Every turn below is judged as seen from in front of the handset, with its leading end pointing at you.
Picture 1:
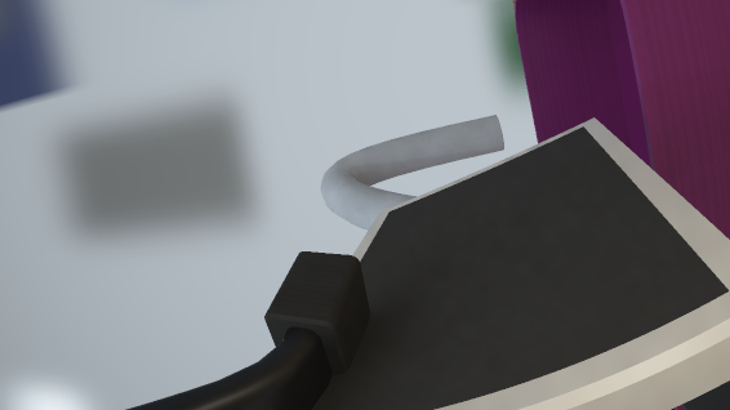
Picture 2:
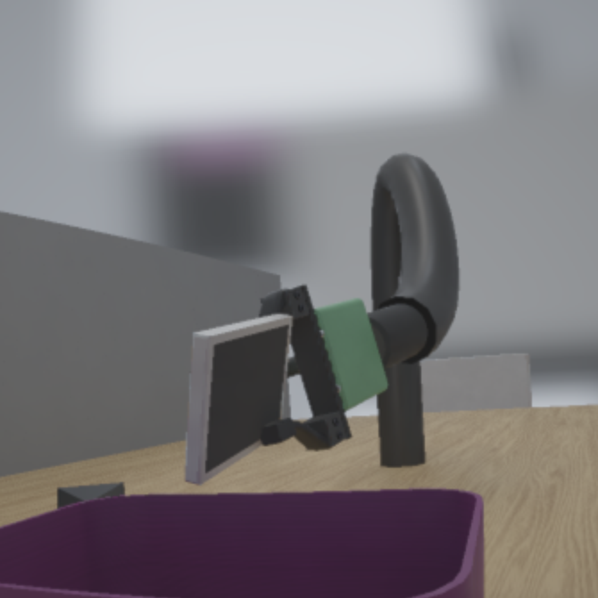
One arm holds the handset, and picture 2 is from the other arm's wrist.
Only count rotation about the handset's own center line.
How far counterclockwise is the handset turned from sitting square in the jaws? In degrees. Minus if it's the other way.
-24

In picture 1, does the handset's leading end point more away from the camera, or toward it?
Away
